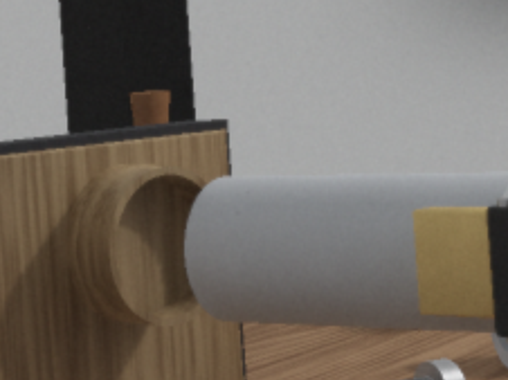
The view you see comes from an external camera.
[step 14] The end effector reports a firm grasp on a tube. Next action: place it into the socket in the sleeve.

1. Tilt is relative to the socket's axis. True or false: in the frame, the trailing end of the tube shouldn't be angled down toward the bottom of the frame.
False

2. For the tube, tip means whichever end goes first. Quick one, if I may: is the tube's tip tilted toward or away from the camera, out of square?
Toward

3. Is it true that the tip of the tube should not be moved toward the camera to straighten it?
Yes

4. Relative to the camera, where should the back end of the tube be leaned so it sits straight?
Toward the camera

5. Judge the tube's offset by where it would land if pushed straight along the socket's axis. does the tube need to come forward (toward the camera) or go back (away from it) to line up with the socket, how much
back, 2 mm

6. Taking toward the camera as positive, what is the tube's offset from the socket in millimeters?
2 mm

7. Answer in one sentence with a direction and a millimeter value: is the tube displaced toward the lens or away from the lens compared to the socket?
It is displaced 2 mm toward the lens.
